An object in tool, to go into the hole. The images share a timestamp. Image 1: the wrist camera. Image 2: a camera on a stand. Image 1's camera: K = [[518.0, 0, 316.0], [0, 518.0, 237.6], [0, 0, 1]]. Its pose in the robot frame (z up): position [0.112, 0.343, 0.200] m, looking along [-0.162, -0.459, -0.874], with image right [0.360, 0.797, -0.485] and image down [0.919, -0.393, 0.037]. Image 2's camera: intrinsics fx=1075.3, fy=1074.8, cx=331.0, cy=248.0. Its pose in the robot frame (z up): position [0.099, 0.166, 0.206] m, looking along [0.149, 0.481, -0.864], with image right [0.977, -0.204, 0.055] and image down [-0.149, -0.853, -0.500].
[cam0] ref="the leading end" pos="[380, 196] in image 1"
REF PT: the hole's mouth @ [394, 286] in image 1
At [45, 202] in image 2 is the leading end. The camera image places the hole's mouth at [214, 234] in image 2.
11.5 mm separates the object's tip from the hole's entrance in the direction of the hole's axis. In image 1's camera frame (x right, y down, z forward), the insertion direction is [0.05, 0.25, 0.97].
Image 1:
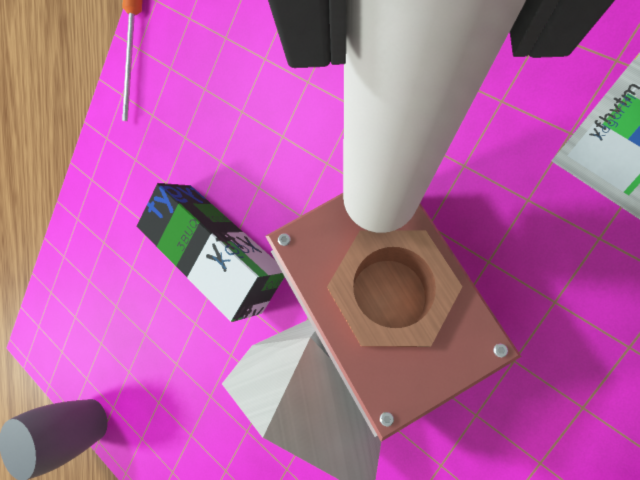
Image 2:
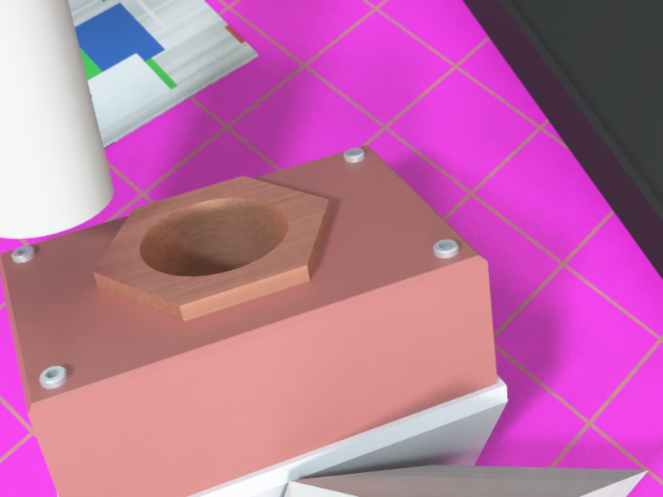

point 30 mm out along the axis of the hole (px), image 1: [404, 270]
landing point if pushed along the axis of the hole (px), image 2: [61, 253]
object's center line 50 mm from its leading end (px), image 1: [395, 139]
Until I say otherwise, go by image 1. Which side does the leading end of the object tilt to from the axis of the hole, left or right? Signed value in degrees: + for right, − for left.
0
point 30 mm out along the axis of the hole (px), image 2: [181, 91]
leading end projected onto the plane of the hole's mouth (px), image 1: [378, 206]
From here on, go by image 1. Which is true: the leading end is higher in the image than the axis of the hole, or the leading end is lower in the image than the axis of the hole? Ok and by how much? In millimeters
higher, 30.0 mm
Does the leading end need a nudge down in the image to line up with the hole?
yes
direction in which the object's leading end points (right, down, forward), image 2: [0.11, 0.85, 0.52]
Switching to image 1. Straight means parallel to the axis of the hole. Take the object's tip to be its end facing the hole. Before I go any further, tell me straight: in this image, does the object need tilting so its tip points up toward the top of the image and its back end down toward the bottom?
No
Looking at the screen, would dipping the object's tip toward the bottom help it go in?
Yes
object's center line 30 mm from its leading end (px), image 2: [3, 54]
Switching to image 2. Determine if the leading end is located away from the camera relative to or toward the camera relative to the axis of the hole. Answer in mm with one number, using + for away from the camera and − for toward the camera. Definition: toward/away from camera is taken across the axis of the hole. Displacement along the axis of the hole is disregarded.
8.7
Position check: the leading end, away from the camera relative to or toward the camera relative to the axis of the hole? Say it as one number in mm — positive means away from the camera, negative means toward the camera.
8.7
